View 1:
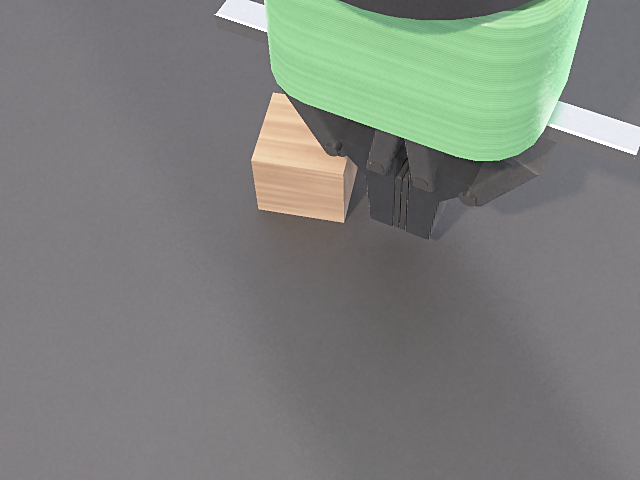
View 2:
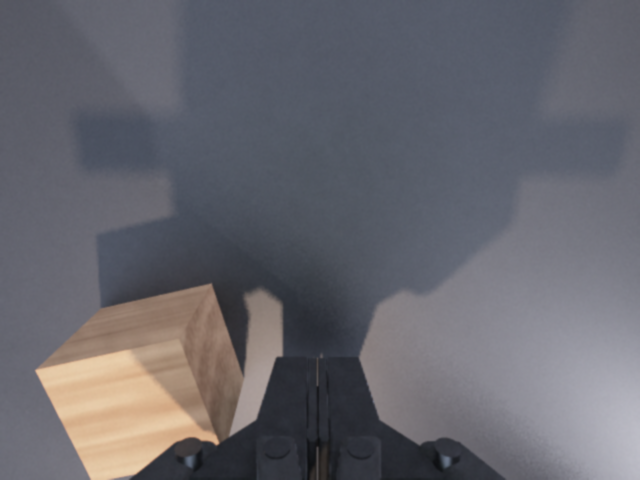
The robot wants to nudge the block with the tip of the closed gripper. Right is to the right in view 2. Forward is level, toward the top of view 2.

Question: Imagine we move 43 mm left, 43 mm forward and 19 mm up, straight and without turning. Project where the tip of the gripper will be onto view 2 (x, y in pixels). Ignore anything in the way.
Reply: [73, 246]

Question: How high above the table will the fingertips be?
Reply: 29 mm

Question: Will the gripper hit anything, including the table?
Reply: Yes
